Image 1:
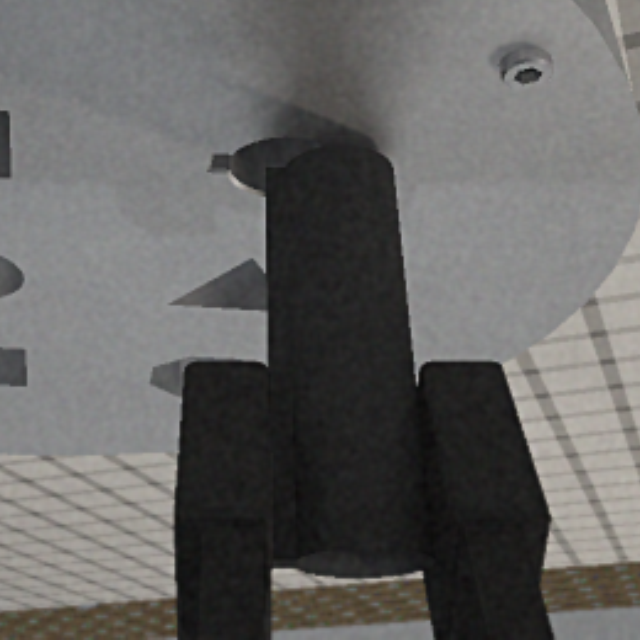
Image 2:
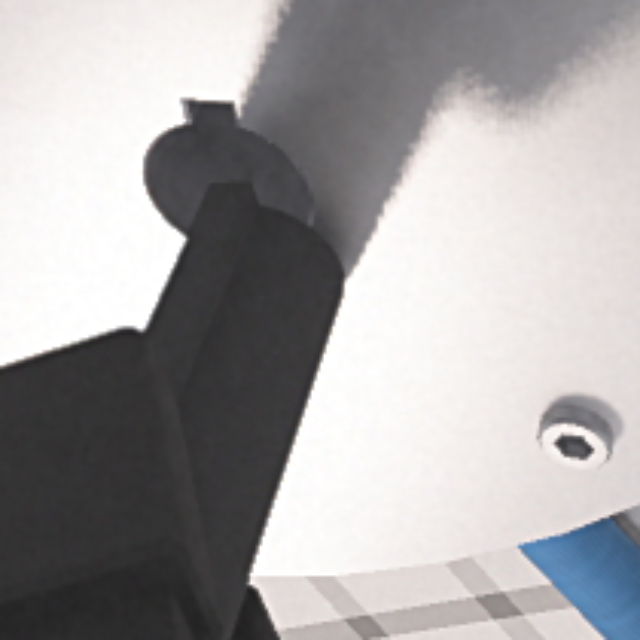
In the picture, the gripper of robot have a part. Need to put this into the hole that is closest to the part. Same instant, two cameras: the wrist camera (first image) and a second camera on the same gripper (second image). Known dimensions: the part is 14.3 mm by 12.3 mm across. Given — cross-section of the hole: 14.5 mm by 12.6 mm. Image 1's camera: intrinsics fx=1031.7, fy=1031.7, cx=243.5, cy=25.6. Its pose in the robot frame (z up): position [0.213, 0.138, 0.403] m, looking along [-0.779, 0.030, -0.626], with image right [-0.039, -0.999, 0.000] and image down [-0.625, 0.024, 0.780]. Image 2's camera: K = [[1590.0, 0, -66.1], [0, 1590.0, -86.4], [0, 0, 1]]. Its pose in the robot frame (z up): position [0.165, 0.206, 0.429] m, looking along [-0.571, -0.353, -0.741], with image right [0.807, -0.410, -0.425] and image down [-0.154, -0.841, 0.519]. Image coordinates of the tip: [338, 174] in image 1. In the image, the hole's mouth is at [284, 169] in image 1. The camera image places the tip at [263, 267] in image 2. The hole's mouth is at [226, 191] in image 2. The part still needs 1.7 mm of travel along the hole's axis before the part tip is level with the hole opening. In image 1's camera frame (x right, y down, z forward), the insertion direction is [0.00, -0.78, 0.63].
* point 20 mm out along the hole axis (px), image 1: [289, 340]
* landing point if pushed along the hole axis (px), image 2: [269, 252]
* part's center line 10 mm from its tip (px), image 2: [225, 364]
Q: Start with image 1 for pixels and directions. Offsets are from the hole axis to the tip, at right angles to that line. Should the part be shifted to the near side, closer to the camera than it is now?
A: No
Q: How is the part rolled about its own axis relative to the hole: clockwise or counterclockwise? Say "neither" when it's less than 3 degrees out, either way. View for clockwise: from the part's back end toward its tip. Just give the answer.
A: counterclockwise
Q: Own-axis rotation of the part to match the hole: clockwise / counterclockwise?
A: clockwise
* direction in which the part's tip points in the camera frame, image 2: [0.43, -0.52, 0.74]
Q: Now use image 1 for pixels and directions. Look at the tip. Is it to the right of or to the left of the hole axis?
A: right
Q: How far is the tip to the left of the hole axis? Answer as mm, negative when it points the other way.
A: -6.0
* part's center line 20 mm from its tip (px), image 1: [349, 349]
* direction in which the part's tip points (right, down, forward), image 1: [0.00, -0.78, 0.63]
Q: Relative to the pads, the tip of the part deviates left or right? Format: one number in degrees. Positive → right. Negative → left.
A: 0
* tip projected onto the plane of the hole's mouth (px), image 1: [337, 161]
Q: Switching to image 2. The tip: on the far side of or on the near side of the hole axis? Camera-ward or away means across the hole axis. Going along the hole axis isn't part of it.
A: far side
